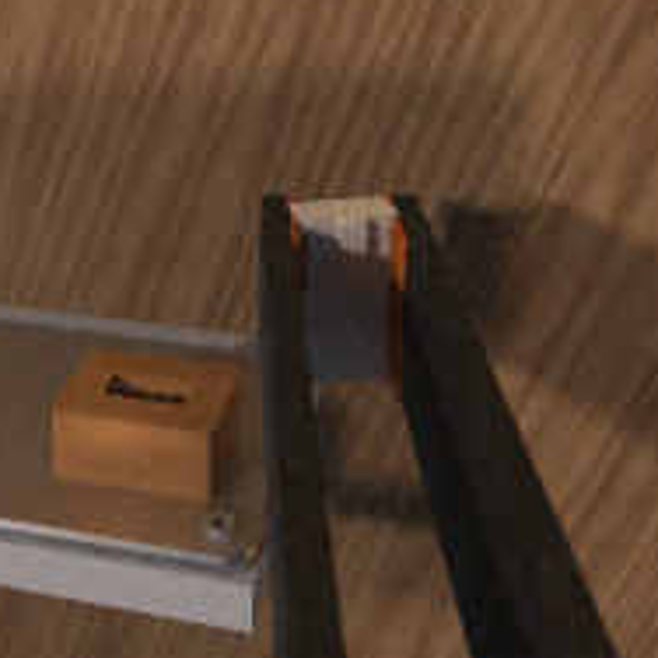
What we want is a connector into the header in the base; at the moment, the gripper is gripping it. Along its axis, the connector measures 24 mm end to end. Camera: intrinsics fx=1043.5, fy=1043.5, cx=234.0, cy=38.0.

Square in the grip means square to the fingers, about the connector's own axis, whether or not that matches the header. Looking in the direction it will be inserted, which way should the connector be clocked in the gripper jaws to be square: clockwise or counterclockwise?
Clockwise

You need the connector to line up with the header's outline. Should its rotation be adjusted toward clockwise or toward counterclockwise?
It should be adjusted toward clockwise.

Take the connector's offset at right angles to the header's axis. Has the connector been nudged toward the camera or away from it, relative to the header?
Toward it

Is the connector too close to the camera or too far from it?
Too close

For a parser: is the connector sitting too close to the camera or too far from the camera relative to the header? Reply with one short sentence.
It is too close to the camera.

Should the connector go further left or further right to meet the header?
left
